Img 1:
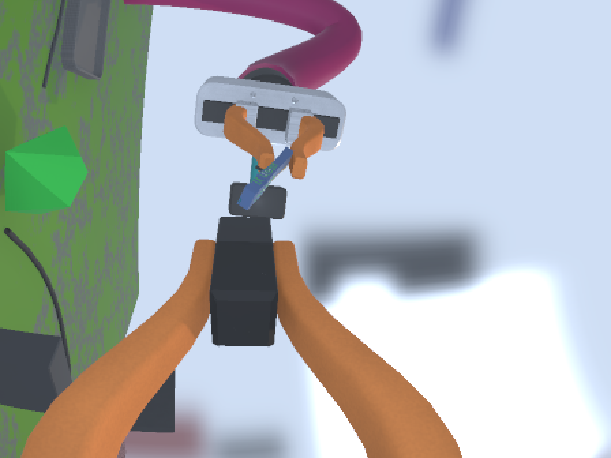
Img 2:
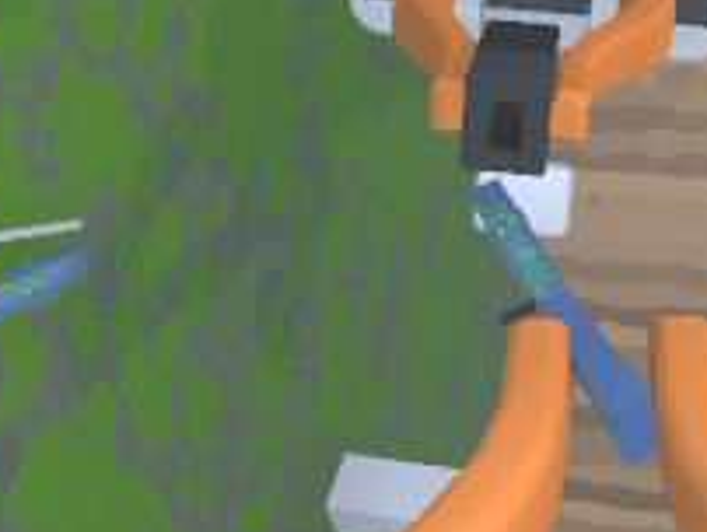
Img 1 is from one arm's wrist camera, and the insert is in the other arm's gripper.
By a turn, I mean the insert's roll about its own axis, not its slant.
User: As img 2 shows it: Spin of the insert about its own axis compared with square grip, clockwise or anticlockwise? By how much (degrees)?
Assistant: Anticlockwise, 17.7°
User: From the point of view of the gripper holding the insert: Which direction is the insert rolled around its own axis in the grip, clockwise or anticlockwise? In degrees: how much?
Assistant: Anticlockwise, 17.7°
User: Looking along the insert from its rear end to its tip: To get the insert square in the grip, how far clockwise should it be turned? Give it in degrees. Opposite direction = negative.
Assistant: 17.7
